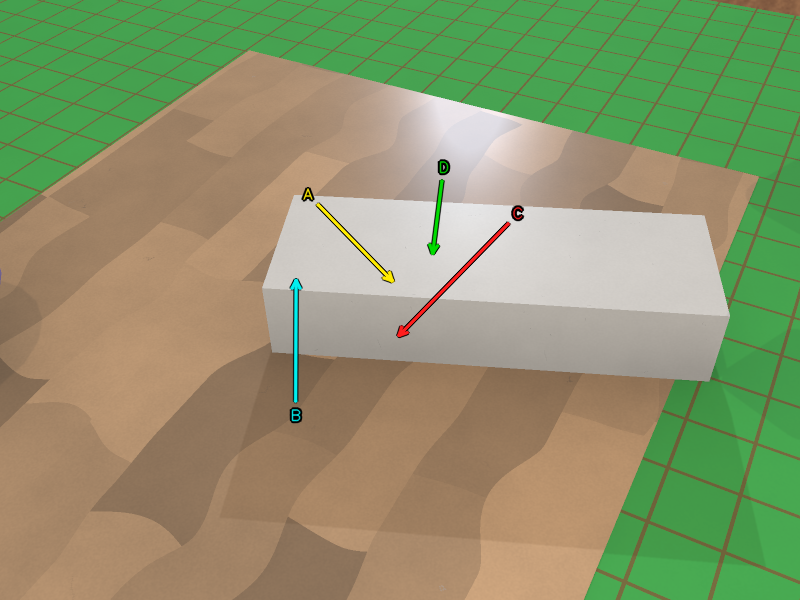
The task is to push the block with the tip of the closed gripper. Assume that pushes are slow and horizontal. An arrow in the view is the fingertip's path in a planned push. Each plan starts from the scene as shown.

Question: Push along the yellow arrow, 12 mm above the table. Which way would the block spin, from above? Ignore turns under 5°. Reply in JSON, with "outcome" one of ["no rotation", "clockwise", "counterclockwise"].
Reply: {"outcome": "counterclockwise"}

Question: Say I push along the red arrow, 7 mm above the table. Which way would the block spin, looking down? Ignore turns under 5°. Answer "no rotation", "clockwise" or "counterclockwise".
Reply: counterclockwise

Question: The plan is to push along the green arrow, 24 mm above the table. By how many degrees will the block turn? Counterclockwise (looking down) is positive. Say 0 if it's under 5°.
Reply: 20
